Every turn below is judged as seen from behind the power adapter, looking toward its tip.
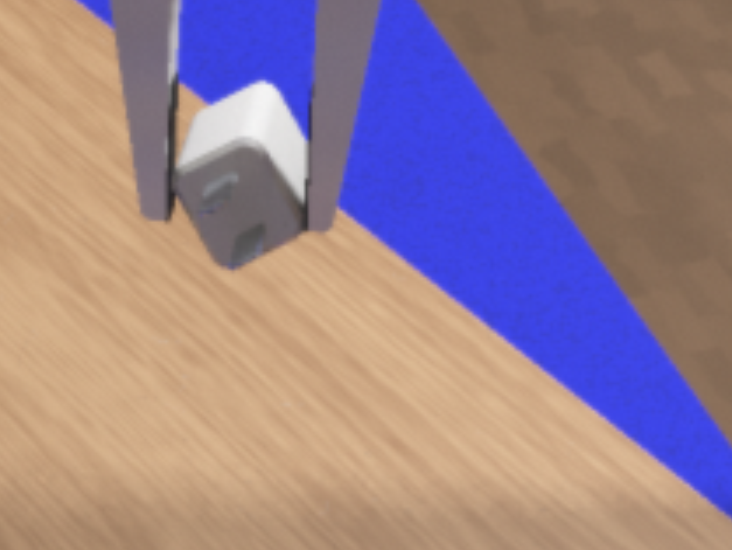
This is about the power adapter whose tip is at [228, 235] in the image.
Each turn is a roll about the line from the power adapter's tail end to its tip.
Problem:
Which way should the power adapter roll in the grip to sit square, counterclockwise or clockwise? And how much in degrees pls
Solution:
31° counterclockwise
